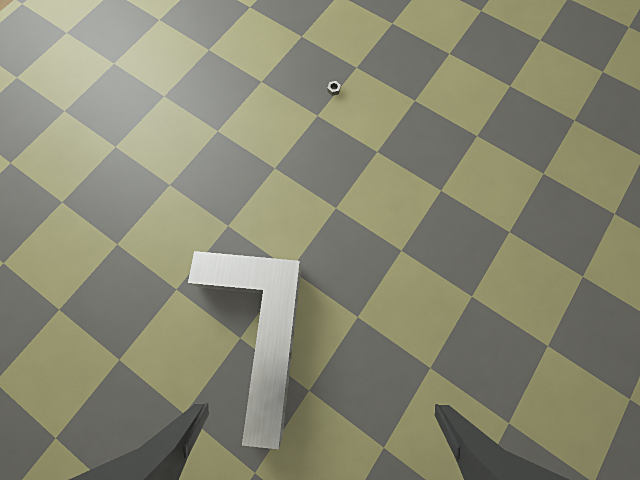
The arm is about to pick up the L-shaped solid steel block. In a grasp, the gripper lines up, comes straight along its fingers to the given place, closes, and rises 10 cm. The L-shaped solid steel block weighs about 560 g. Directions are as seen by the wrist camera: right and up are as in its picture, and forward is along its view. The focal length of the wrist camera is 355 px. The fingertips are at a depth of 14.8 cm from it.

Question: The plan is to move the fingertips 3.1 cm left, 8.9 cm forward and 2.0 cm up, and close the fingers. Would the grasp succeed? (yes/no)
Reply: yes
